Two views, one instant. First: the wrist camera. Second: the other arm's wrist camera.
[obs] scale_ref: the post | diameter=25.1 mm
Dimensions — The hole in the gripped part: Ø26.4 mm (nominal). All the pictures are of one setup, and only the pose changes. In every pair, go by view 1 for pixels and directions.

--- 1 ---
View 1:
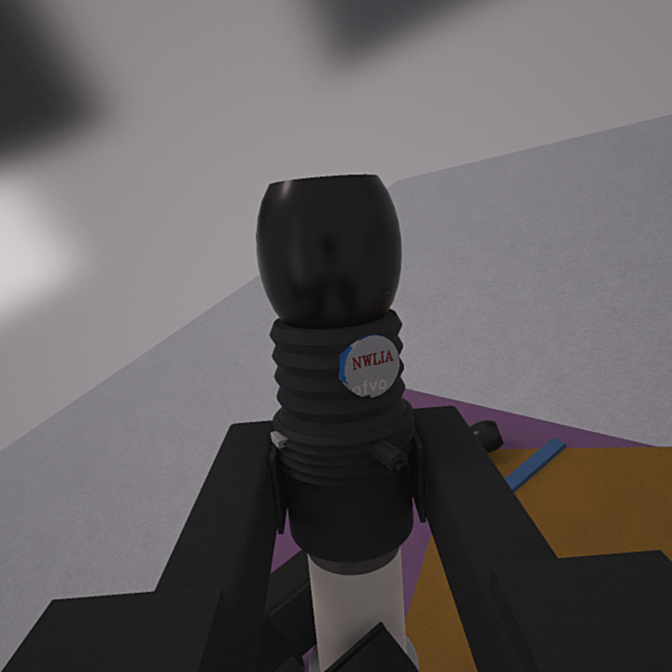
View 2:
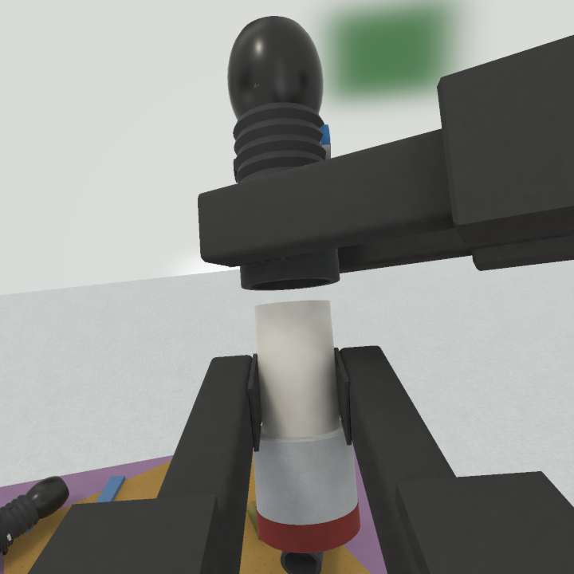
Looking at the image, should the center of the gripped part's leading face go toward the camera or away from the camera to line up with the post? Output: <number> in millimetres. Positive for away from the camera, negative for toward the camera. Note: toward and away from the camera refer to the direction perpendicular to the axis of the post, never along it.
0.0

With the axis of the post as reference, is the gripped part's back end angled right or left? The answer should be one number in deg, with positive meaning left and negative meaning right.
0

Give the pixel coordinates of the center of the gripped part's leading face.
(351, 520)

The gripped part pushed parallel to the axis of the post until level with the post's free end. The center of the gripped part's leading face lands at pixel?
(353, 542)

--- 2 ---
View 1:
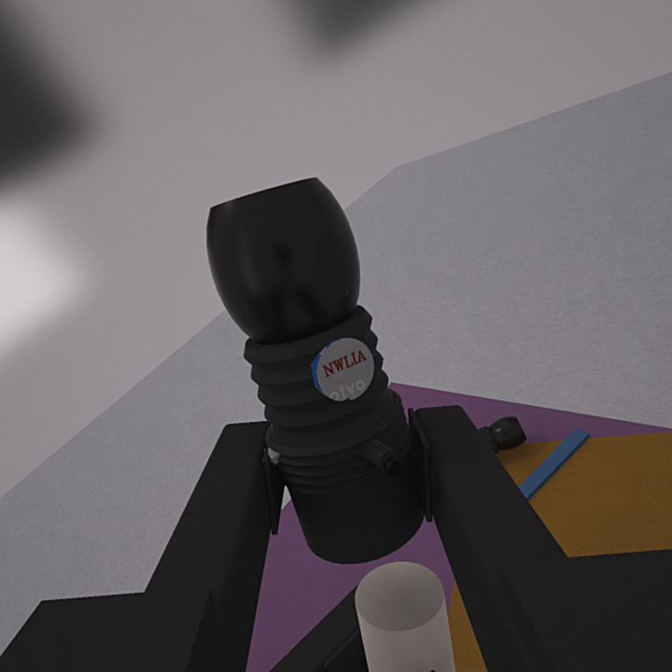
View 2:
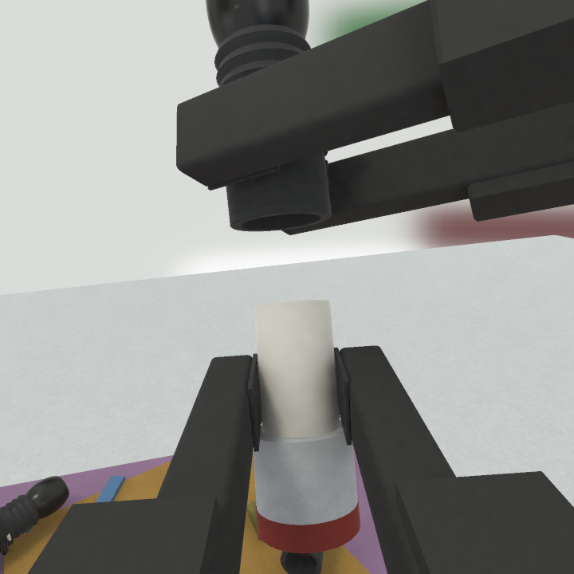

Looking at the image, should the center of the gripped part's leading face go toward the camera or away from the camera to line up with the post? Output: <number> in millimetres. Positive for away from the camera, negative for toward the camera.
0.9

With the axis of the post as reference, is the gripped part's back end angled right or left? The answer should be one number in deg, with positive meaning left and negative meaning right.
6

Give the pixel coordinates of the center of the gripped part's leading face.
(364, 519)

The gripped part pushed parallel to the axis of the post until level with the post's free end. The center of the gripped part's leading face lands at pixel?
(379, 599)

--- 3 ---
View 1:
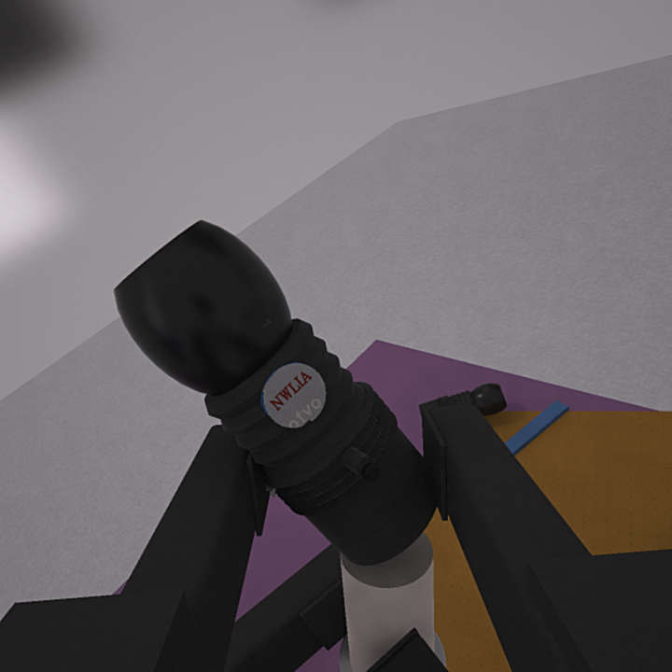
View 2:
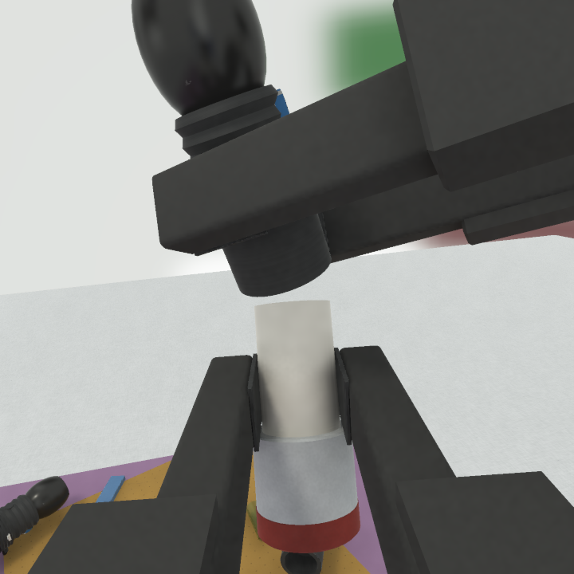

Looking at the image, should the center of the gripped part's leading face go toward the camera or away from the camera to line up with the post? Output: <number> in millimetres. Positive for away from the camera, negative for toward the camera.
-2.6

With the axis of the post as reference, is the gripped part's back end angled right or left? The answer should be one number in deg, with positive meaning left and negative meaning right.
33

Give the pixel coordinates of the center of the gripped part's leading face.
(388, 510)

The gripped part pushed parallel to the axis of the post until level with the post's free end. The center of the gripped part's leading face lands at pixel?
(389, 542)

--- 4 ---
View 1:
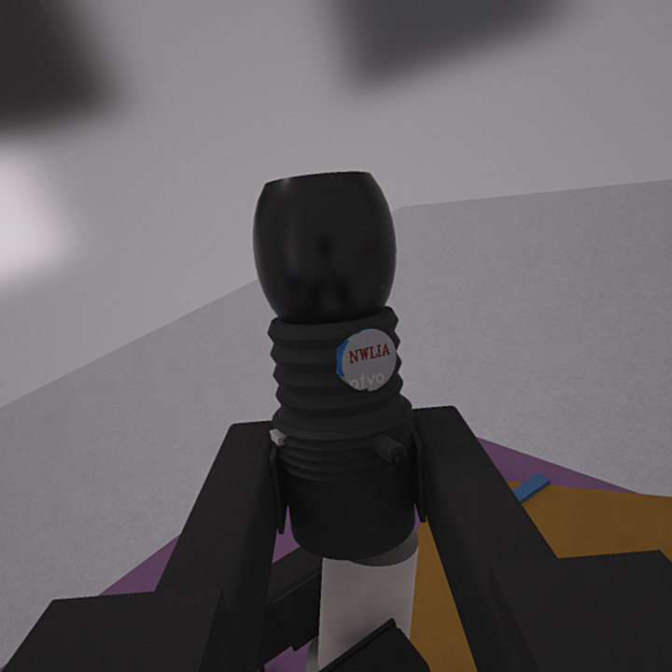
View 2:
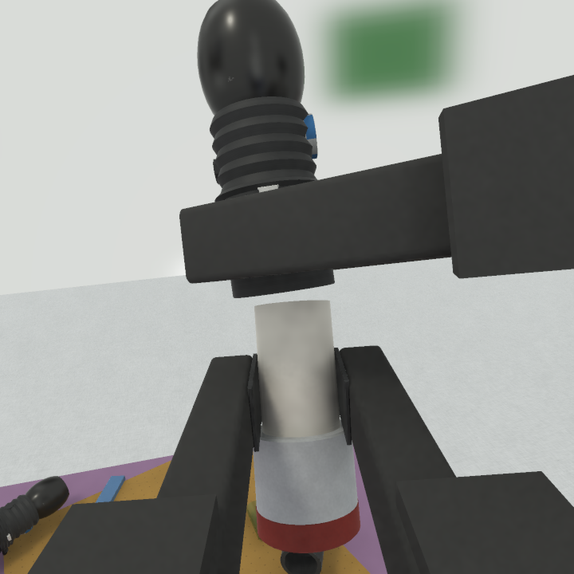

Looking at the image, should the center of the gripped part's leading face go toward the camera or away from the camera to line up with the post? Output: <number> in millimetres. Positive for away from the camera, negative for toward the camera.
0.6

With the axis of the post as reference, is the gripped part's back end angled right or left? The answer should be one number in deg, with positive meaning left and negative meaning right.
9

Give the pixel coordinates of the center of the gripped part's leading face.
(353, 520)

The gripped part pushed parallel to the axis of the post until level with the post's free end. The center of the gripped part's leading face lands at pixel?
(352, 534)

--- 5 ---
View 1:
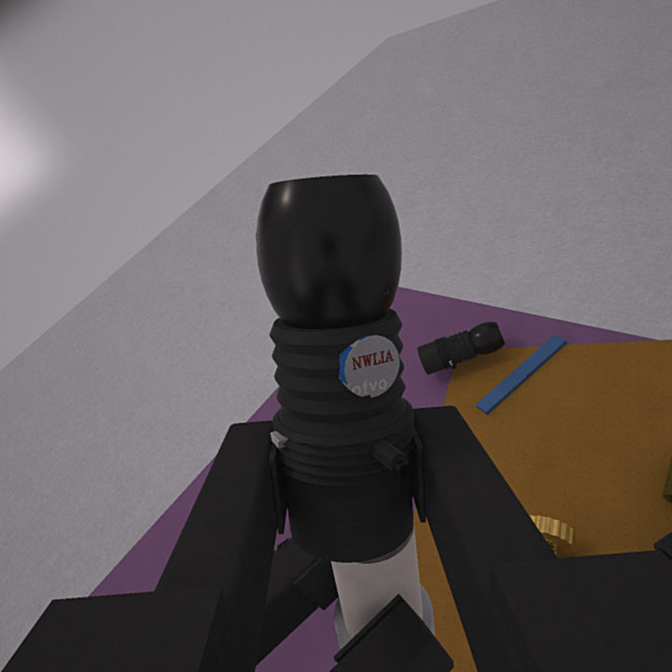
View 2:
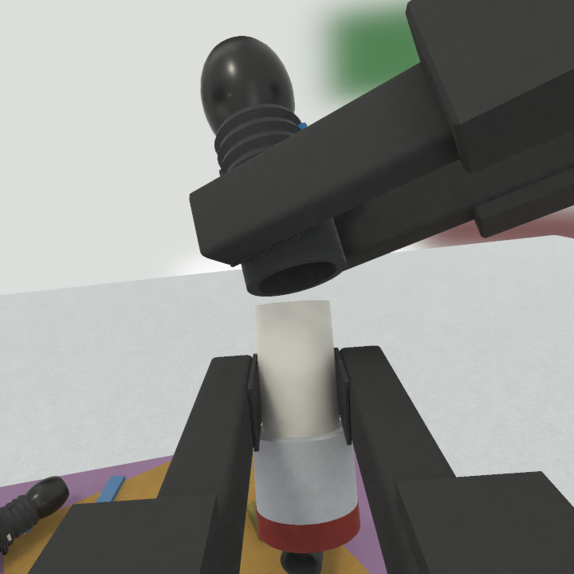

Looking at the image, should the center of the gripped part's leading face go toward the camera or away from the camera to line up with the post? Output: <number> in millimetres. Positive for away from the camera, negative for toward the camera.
4.4

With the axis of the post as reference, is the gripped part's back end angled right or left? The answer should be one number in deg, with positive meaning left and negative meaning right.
-5

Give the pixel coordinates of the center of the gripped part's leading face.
(351, 520)

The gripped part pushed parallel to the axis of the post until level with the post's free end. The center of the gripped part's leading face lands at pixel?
(355, 540)

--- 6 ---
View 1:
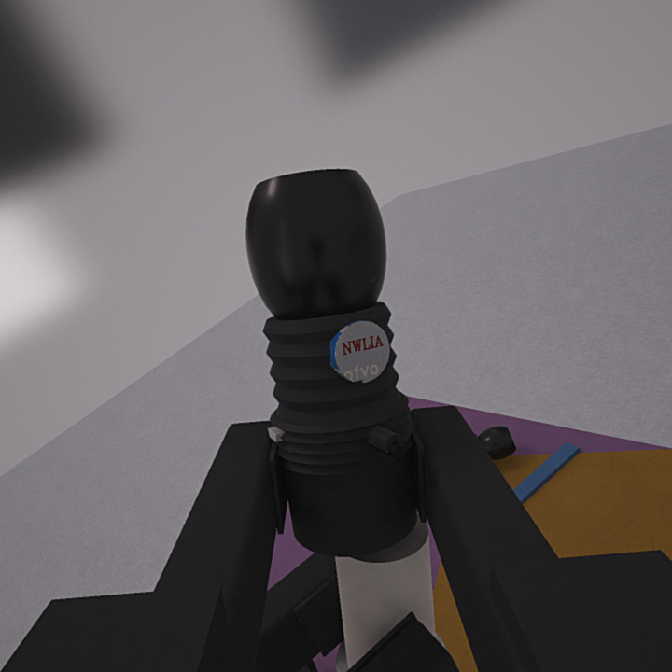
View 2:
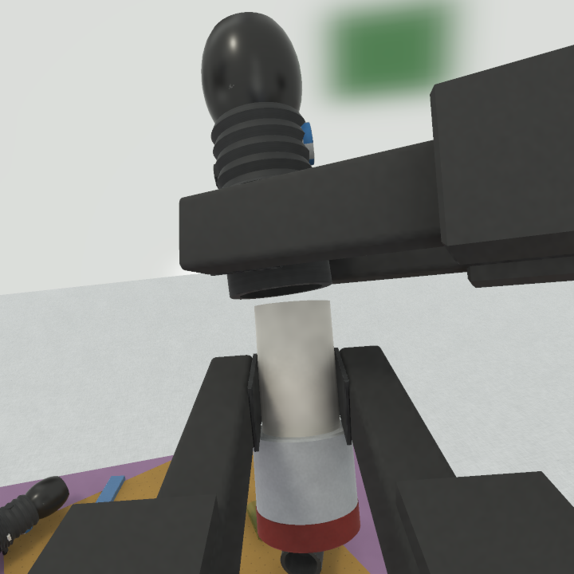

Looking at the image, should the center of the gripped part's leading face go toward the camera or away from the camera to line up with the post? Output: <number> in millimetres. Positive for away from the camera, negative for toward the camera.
-0.2

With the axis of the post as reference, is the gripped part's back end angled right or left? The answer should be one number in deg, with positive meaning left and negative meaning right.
2

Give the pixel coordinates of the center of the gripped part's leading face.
(355, 519)

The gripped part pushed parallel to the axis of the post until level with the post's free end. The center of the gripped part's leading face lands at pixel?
(356, 532)
